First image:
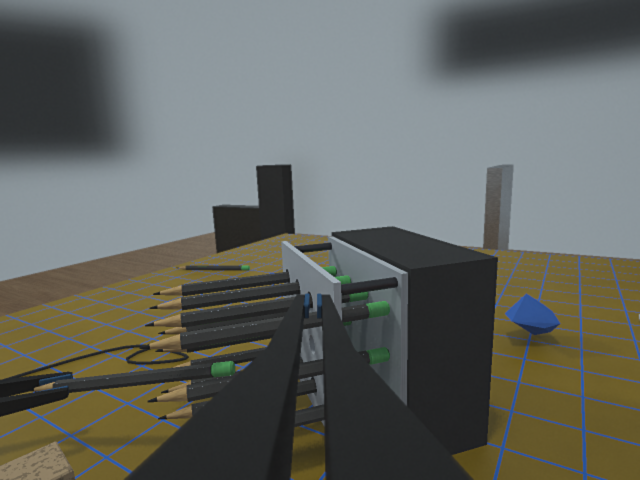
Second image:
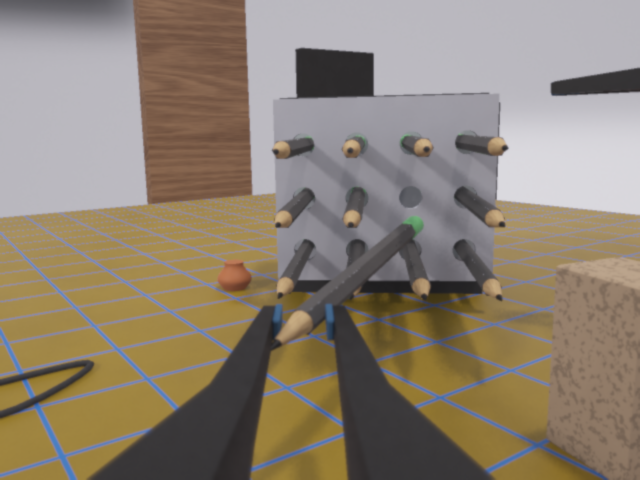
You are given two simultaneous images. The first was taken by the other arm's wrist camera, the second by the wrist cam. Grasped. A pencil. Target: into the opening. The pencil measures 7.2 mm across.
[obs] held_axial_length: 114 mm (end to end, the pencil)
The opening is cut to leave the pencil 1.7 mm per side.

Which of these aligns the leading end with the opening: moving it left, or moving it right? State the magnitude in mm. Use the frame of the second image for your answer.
0.6 mm right
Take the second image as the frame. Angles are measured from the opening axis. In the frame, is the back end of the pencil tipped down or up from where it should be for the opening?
down
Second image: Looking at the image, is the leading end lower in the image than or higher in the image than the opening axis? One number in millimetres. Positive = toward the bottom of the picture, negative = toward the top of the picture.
5.5
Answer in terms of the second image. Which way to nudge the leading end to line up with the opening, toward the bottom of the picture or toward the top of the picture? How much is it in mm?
5.5 mm up
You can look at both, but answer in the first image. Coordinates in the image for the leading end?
(234, 367)
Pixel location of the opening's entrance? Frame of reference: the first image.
(312, 344)
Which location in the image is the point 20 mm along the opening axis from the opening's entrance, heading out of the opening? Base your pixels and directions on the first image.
(275, 351)
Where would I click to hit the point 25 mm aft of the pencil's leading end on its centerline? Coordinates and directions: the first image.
(187, 373)
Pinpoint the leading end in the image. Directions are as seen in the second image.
(415, 224)
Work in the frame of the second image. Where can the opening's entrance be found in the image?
(410, 197)
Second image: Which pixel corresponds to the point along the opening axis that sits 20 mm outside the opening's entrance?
(413, 203)
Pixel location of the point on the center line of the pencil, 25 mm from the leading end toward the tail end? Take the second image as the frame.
(395, 241)
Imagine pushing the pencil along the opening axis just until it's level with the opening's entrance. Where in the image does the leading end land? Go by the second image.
(409, 209)
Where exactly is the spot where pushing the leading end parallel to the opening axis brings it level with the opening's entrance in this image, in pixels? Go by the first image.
(312, 353)
